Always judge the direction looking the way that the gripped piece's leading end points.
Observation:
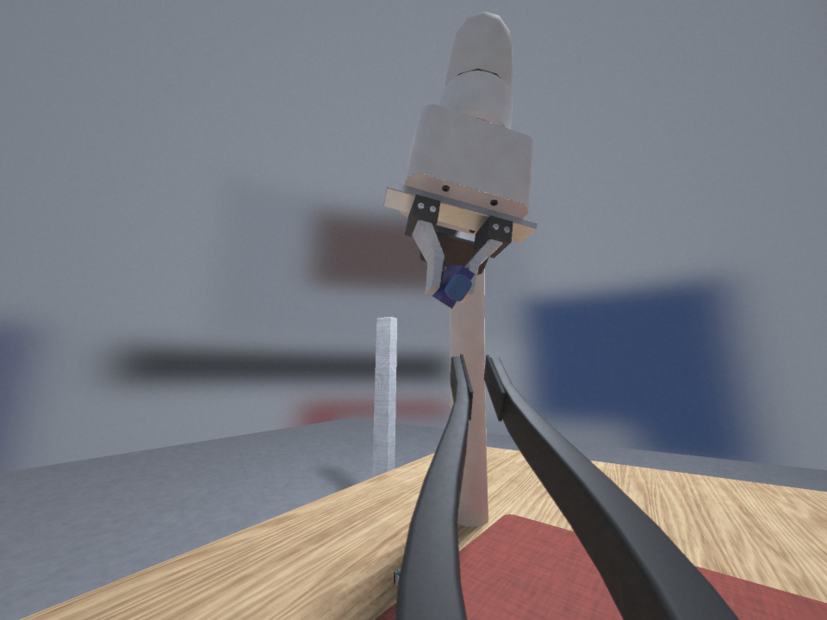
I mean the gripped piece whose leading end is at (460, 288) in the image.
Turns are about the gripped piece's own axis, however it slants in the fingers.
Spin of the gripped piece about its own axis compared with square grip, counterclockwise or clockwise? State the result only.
Counterclockwise
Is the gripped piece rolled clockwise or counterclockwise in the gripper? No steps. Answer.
Counterclockwise
